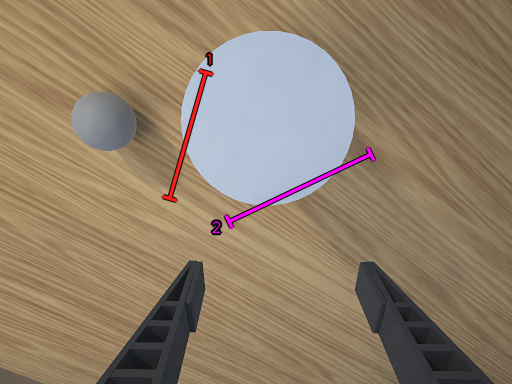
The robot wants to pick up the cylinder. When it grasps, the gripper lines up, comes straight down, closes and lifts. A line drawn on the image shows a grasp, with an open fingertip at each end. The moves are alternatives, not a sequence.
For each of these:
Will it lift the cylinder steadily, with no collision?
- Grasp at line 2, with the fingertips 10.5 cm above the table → No
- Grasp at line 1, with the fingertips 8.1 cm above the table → No
